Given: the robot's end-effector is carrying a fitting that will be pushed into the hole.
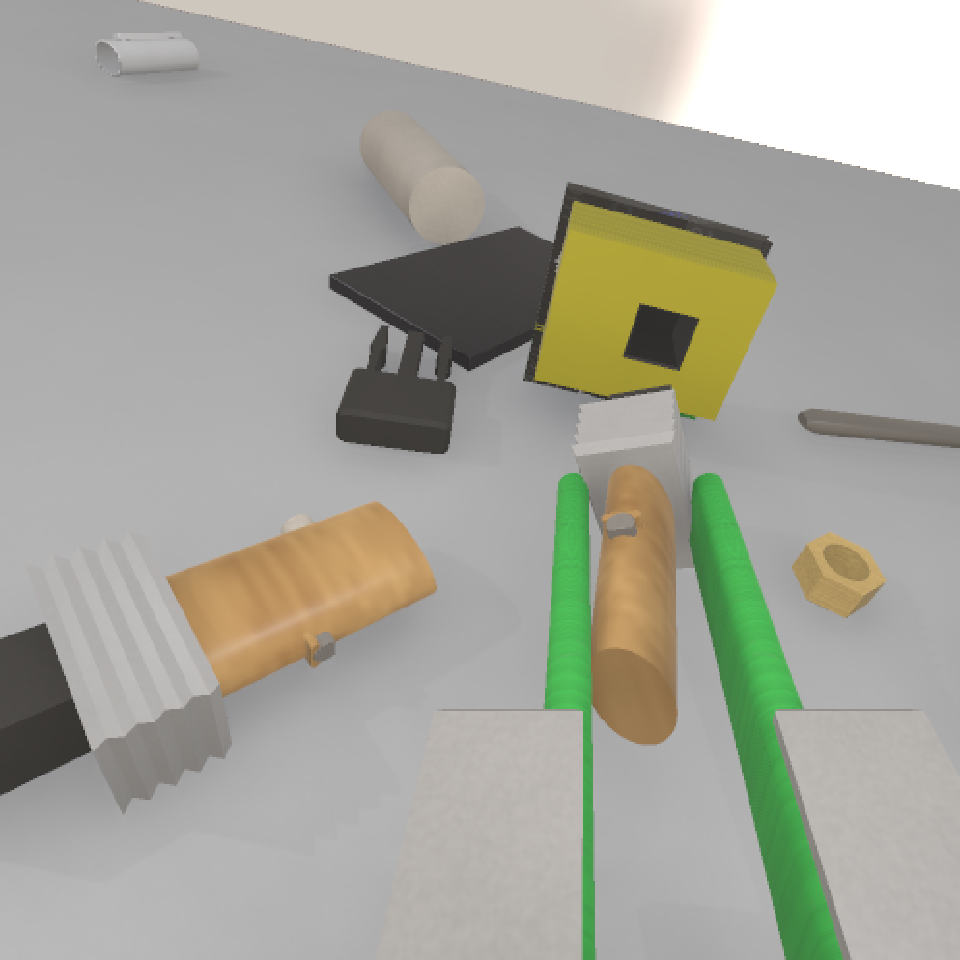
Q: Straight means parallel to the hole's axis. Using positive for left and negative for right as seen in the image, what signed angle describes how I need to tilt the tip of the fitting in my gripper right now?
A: 4°
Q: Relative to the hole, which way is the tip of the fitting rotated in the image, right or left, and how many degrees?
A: Right, 4 degrees
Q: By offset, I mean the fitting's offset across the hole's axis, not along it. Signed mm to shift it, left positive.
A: -4.9 mm
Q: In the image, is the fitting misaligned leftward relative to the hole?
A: Yes
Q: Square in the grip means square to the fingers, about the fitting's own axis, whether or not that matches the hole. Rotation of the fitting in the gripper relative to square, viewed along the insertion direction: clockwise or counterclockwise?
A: Counterclockwise
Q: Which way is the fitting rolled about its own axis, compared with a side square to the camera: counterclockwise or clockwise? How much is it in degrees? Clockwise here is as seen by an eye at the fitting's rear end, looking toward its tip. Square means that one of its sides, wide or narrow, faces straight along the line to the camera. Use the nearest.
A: 14° counterclockwise
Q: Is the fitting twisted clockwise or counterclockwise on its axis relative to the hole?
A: counterclockwise
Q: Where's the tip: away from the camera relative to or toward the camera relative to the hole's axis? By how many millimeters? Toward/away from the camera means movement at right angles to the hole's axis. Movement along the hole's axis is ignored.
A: 4.3 mm away
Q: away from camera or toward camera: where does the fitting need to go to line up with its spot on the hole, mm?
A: toward camera, 4.3 mm
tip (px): (646, 413)
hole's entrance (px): (660, 338)
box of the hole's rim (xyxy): [625, 306, 696, 368]
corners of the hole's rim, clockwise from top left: (641, 306), (696, 319), (677, 368), (625, 355)
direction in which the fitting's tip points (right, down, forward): [0.11, -0.62, 0.78]
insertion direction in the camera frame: [0.03, -0.61, 0.79]
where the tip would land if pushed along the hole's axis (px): (641, 356)
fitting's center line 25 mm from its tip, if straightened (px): (653, 492)
